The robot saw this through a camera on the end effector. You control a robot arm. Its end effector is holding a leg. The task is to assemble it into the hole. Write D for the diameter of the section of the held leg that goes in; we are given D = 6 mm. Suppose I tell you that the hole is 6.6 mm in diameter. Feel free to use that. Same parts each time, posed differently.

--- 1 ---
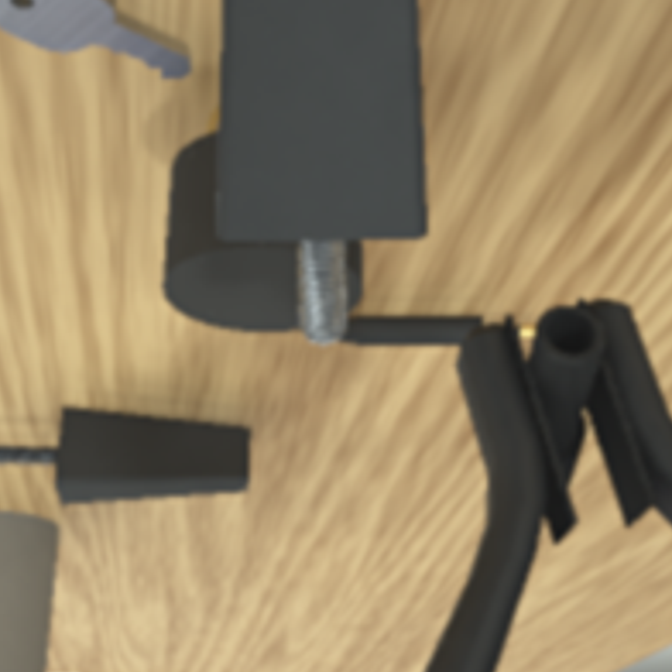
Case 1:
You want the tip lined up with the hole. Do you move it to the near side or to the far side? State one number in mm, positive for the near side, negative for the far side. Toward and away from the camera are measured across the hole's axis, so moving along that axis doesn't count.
-5.9

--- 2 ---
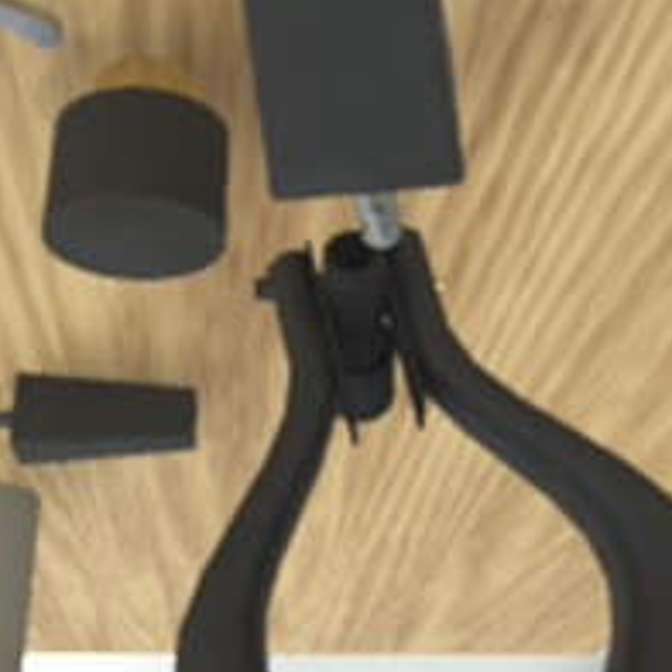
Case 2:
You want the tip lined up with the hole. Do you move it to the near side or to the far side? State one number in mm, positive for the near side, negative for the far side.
-1.2

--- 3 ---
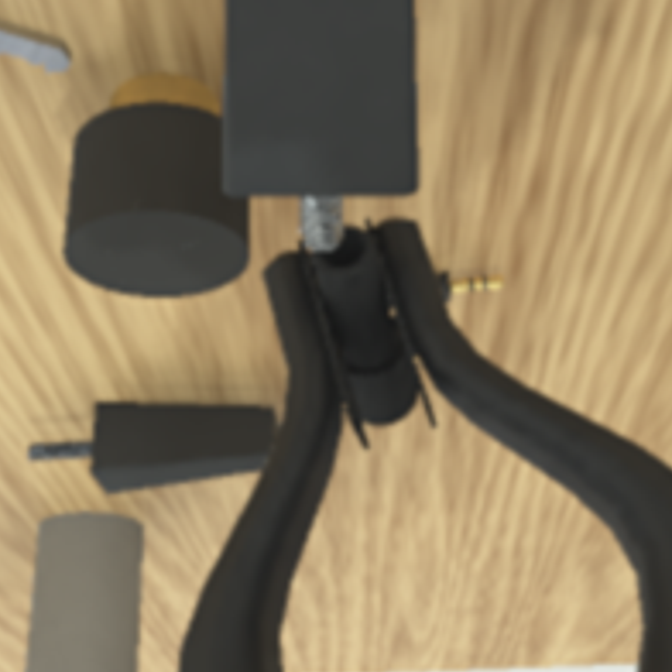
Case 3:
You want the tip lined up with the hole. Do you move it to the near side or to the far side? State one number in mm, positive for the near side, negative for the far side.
+2.1

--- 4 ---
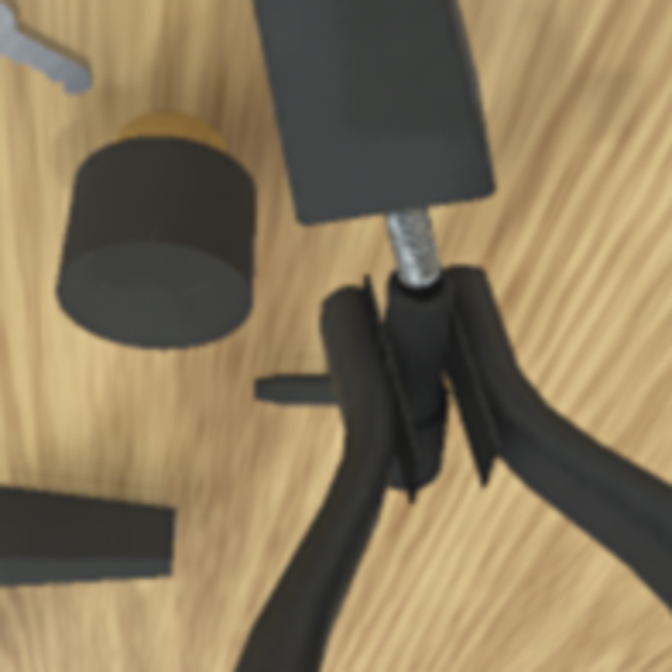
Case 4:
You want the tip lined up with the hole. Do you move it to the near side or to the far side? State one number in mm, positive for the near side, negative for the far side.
+1.6

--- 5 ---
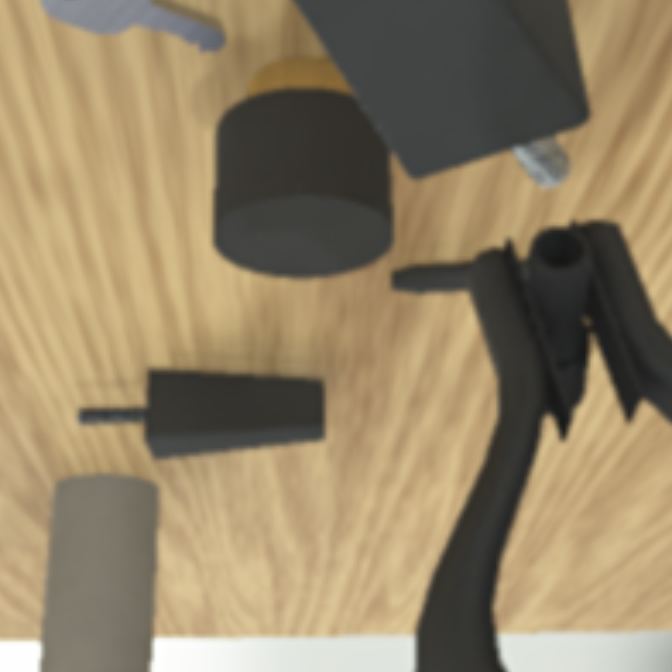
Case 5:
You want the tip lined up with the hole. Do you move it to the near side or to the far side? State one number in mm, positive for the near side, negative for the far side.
+3.5
